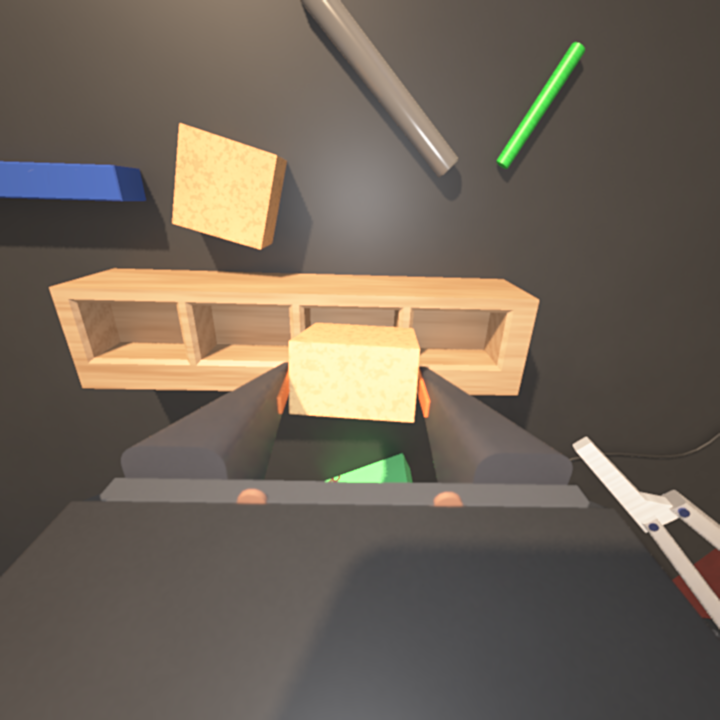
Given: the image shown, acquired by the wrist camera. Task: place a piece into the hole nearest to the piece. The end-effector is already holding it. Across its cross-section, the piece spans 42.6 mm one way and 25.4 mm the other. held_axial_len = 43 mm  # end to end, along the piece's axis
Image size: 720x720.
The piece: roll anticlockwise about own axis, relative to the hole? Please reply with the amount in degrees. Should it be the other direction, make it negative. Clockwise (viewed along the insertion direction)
-1
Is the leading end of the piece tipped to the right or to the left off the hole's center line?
right
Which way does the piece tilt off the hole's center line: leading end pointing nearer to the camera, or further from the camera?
further
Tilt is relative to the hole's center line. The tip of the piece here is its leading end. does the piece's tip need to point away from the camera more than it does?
no
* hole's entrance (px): [351, 338]
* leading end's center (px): [363, 353]
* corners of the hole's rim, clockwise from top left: [303, 309], [399, 311], [396, 365], [305, 363]
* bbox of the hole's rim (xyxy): [303, 309, 399, 365]
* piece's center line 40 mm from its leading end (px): [353, 380]
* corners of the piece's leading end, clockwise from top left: [316, 322], [413, 328], [408, 383], [315, 377]
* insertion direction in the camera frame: [-0.02, -0.41, 0.91]
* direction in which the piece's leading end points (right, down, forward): [0.07, -0.25, 0.97]
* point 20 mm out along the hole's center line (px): [350, 354]
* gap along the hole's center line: 1.81 cm
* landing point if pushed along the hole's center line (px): [362, 339]
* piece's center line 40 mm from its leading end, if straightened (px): [363, 399]
